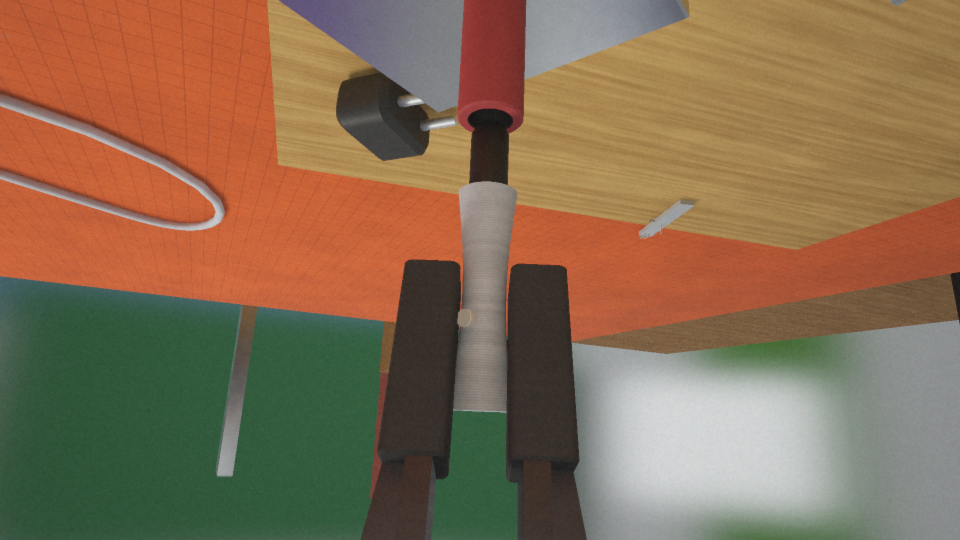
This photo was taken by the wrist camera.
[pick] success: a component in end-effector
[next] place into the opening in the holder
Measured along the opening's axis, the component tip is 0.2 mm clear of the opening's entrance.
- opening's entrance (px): (490, 120)
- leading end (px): (490, 128)
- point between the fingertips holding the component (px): (485, 281)
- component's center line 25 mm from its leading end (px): (486, 247)
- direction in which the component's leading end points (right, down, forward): [0.04, -0.97, 0.26]
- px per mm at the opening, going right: 5.1
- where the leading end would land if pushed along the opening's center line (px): (490, 127)

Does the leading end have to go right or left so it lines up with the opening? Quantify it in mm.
0 mm

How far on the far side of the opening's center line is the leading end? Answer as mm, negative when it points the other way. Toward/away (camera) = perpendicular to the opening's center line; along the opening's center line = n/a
3

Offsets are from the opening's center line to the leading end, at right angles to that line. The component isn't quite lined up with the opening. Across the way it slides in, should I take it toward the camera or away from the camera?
toward

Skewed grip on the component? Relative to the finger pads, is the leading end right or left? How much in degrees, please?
0°

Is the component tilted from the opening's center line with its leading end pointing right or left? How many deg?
0°
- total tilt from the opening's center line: 0°
